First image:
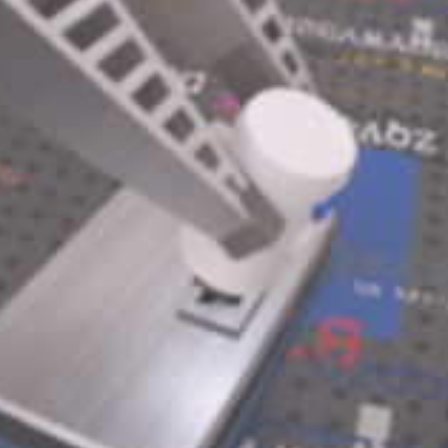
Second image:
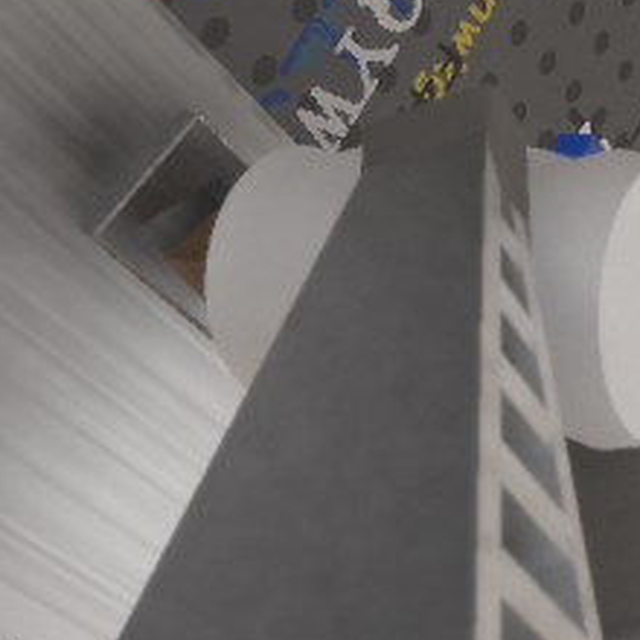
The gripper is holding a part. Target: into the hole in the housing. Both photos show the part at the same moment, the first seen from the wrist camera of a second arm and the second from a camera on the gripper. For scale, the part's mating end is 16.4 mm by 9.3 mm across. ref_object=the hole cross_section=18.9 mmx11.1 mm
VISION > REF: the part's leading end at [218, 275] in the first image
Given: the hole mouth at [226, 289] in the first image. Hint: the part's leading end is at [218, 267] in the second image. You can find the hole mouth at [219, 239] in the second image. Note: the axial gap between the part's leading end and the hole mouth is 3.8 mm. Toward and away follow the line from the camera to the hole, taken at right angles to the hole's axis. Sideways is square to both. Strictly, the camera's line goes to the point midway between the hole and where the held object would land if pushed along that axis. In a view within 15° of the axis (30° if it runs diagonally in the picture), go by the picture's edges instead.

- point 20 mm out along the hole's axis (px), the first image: [234, 232]

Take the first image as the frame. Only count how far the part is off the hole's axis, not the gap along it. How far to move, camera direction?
1.0 mm toward the camera.

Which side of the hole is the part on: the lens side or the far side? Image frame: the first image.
the far side
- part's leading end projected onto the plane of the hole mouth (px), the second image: [203, 259]

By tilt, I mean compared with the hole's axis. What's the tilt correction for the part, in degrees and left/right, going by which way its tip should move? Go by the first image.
15° right

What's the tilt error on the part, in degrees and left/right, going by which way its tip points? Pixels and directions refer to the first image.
15° left
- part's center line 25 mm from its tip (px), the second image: [386, 279]

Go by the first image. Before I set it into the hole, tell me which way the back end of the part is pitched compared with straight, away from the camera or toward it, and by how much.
Toward the camera by 12°

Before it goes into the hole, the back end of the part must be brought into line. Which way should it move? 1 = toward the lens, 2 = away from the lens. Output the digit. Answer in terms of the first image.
2
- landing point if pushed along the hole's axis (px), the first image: [216, 285]
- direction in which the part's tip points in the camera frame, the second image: [-0.86, 0.00, 0.52]
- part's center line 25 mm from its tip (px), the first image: [250, 220]
